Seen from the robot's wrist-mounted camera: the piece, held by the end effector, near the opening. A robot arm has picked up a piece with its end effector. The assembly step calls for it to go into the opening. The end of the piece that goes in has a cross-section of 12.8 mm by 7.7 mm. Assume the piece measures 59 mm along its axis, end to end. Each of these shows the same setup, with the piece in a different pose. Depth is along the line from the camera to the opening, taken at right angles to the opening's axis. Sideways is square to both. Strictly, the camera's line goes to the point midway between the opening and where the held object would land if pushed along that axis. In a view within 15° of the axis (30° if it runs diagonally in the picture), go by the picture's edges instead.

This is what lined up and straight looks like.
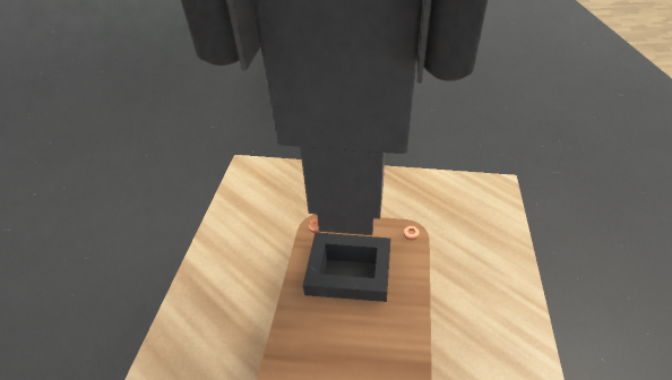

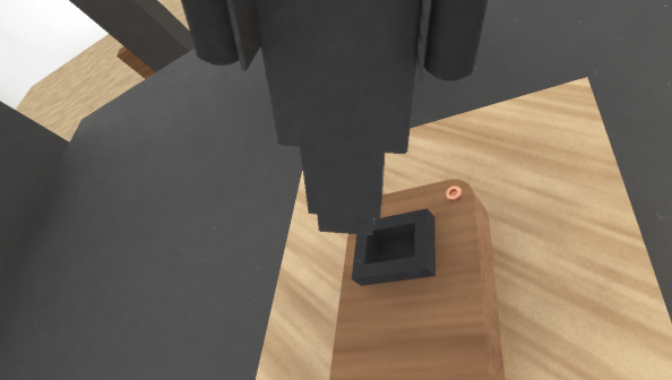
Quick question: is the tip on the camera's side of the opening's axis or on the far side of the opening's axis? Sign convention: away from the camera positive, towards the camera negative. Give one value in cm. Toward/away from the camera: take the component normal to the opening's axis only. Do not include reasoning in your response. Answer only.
0.25
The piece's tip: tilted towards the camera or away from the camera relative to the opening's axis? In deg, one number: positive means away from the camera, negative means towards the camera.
15.4
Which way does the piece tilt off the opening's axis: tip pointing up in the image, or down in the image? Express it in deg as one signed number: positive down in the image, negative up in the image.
27.4
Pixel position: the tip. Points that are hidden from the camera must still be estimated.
(347, 221)
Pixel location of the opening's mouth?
(389, 243)
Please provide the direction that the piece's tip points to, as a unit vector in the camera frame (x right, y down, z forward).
[-0.04, 0.75, 0.66]

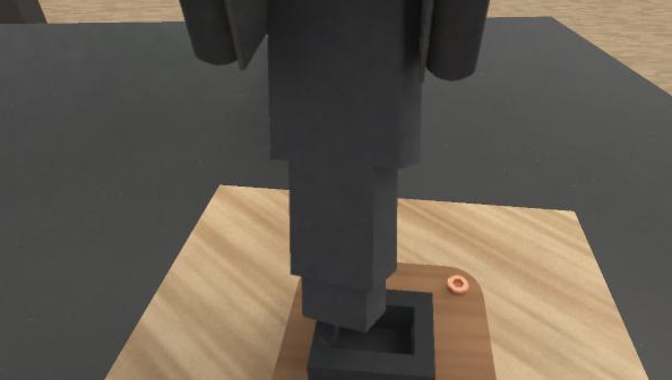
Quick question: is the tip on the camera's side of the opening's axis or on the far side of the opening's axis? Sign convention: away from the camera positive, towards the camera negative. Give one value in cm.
0.03
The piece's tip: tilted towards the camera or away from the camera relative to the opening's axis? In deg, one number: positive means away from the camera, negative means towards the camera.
-28.8
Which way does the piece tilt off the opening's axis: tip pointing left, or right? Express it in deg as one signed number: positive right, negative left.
1.1
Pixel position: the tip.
(344, 314)
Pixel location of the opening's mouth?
(374, 326)
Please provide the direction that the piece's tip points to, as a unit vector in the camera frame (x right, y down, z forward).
[-0.01, 1.00, 0.10]

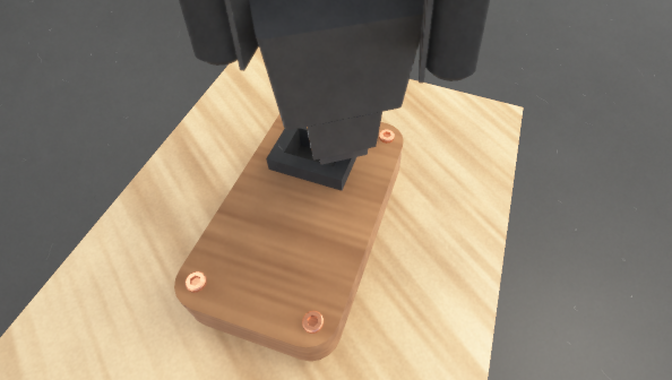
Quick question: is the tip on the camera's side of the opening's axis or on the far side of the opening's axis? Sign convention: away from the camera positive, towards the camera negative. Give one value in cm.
-0.26
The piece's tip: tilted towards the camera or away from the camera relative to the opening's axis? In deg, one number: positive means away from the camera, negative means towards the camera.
16.6
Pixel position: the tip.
(341, 147)
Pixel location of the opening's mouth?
(315, 146)
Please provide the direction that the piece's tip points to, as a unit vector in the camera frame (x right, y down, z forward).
[-0.09, 0.38, 0.92]

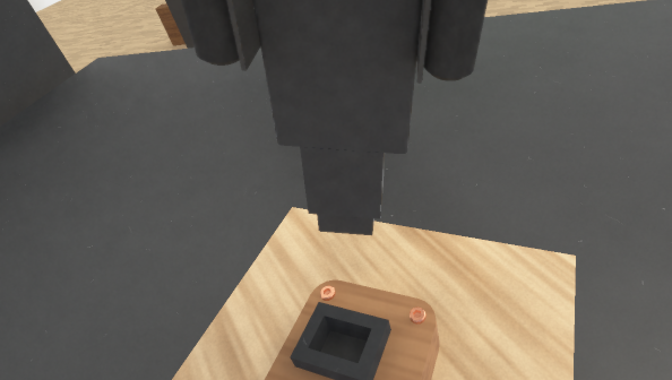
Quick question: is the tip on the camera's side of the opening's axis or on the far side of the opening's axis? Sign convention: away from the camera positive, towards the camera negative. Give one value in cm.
0.87
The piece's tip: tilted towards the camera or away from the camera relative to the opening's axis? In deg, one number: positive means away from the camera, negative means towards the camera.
8.3
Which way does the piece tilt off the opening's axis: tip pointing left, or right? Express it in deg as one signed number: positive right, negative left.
-8.5
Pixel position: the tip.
(347, 221)
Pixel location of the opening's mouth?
(340, 338)
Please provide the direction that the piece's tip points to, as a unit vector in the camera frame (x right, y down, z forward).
[-0.04, 0.75, 0.66]
